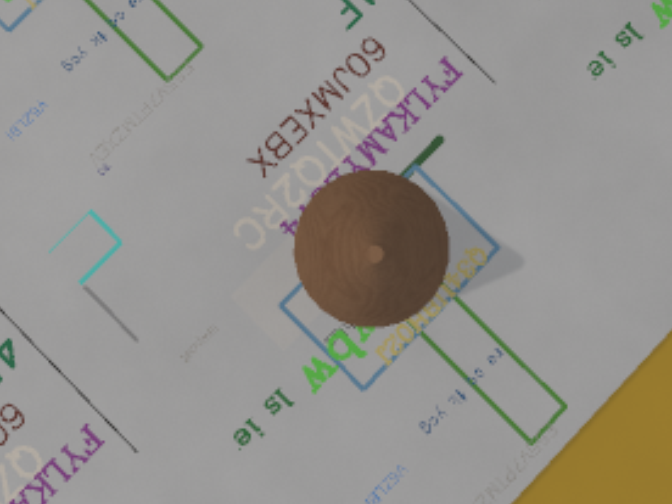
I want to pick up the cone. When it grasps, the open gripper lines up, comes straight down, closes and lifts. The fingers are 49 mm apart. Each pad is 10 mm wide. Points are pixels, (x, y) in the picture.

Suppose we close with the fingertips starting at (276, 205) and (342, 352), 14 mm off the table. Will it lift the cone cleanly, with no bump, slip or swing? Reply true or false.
false
